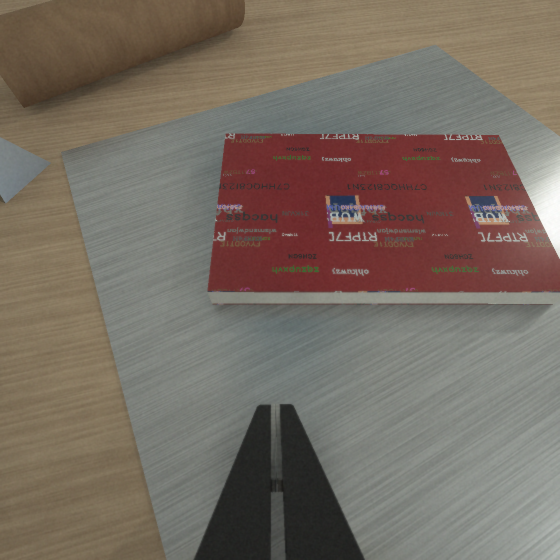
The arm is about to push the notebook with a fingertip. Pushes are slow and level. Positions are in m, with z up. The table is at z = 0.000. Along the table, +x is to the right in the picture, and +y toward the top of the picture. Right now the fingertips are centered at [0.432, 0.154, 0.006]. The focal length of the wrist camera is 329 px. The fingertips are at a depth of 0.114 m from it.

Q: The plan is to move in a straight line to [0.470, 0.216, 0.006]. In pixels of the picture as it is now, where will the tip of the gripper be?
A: [362, 259]

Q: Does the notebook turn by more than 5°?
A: No

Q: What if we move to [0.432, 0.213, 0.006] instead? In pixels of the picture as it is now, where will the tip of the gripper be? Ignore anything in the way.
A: [276, 264]
